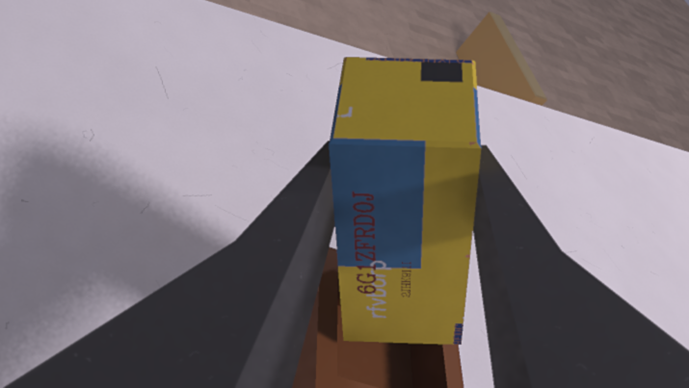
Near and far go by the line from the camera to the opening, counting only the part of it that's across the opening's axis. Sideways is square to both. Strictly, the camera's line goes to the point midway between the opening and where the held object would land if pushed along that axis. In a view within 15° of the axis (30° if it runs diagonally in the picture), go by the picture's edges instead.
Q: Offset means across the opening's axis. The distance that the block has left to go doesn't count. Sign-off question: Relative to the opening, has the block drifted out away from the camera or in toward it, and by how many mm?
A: Out away from the camera, 2 mm

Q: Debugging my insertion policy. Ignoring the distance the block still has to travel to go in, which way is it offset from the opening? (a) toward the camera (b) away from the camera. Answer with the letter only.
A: b

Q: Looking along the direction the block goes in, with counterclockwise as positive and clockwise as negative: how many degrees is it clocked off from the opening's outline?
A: -6°

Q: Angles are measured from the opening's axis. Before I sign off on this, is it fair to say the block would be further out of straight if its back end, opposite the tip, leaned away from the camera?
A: No

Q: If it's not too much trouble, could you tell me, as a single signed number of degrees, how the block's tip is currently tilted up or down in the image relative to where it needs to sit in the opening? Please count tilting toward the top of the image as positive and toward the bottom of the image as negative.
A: -25°

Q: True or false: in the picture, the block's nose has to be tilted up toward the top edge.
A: True

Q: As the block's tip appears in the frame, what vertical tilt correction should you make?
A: Tip tilted up

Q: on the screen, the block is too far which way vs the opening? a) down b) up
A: b

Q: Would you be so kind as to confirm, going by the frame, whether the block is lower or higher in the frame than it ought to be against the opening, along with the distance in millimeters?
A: Higher, 5 mm
